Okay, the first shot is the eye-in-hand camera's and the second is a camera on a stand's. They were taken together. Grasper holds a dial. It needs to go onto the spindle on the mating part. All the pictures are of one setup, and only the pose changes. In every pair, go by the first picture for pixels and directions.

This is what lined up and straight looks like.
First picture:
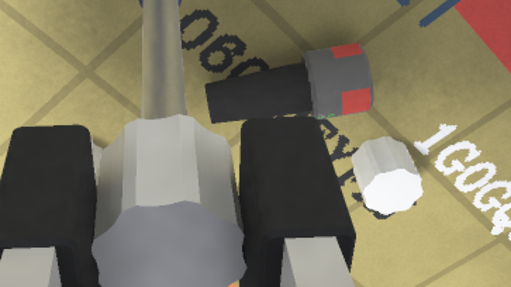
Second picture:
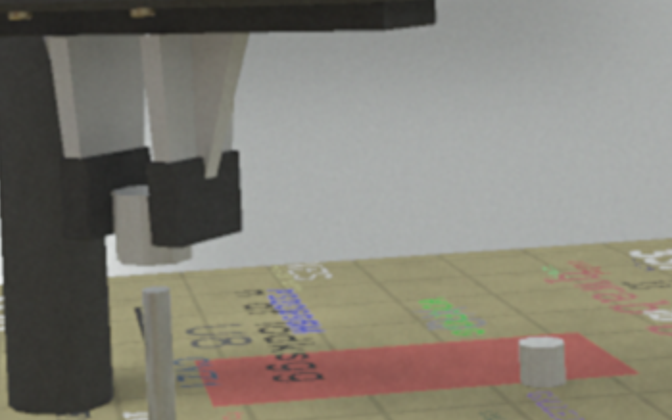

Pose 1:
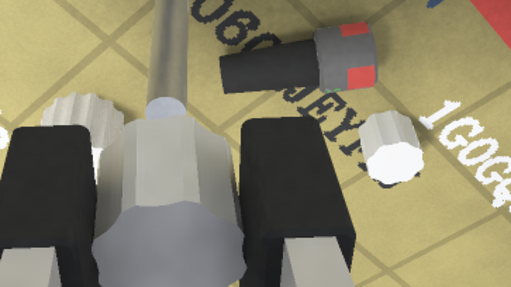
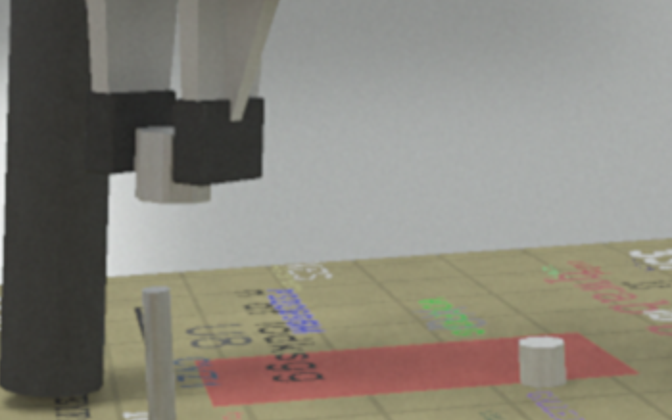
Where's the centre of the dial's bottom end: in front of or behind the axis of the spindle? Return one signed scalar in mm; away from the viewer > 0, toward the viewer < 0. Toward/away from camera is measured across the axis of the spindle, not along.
-6.3
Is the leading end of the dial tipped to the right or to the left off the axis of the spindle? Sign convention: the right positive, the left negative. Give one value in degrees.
-3
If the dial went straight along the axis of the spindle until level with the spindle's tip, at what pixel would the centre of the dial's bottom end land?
(170, 79)

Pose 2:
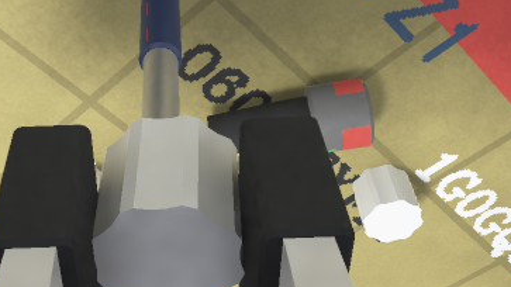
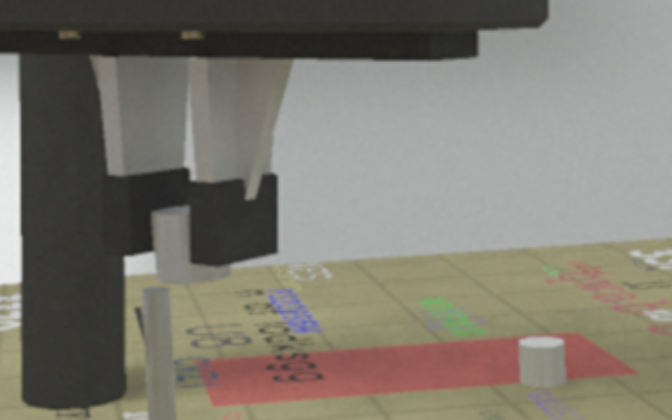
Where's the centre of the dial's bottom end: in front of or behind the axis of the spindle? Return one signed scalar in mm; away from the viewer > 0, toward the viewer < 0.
-11.5
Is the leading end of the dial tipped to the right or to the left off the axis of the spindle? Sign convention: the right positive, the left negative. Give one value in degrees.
+3
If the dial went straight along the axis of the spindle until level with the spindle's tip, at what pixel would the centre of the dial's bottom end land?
(172, 164)

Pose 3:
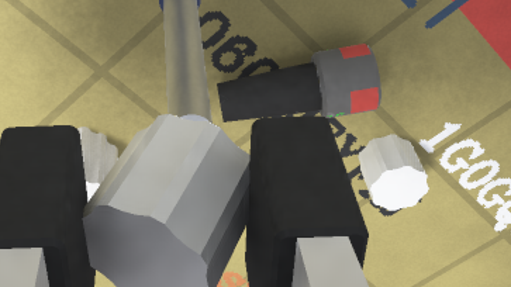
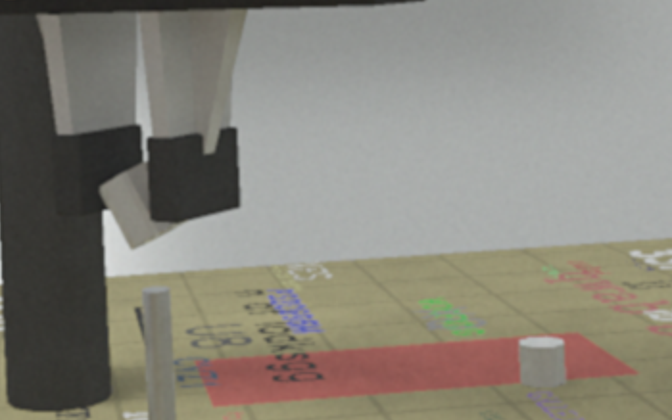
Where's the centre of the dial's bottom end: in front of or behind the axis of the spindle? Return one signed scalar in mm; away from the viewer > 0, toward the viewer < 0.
-3.7
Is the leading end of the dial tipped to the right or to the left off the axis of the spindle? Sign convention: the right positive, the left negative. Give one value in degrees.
+27
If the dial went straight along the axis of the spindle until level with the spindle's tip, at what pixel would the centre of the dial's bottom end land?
(192, 110)
